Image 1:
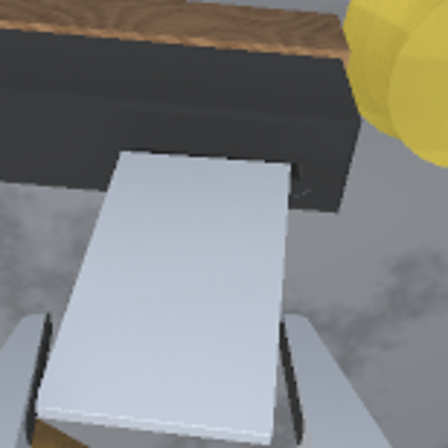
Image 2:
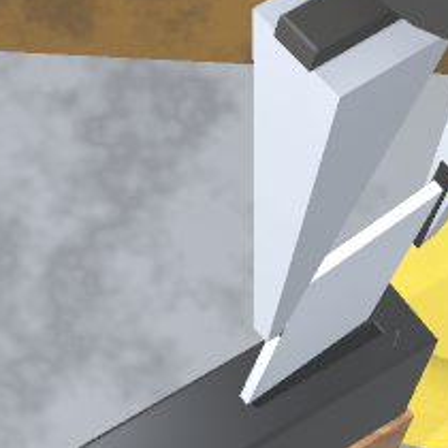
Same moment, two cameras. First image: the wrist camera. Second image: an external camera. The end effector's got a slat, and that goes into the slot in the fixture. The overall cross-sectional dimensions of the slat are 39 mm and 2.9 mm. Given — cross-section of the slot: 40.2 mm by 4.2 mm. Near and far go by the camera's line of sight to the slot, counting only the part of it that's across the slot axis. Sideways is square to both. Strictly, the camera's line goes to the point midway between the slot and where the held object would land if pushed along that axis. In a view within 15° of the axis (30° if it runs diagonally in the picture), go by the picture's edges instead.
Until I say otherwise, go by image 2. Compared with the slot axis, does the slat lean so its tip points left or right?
left
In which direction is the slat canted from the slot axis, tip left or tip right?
left
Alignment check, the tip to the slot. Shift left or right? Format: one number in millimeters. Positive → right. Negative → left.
3
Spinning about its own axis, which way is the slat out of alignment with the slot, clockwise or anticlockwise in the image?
It's out anticlockwise.
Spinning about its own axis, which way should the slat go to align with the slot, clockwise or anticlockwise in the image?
It should go clockwise.
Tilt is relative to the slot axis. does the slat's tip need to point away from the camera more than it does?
no
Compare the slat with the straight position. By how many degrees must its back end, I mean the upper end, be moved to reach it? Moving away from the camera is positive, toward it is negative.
+8°
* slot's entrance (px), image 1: (216,164)
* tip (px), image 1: (204,162)
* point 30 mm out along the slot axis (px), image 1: (214,233)
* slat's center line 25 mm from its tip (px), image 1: (190,230)
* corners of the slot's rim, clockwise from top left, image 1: (132,148), (303,164), (299,180), (131,165)
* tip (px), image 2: (304,357)
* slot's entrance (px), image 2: (315,363)
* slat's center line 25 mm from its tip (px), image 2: (324,319)
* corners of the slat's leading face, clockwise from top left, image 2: (239,395), (360,310), (367,318), (247,405)
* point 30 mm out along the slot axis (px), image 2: (338,302)
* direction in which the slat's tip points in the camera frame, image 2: [-0.05, 0.29, 0.96]
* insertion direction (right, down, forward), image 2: [-0.05, 0.43, 0.90]
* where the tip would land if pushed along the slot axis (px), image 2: (302,363)
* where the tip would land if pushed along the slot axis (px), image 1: (205,156)
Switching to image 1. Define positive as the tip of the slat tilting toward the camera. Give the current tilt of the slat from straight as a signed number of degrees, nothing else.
7
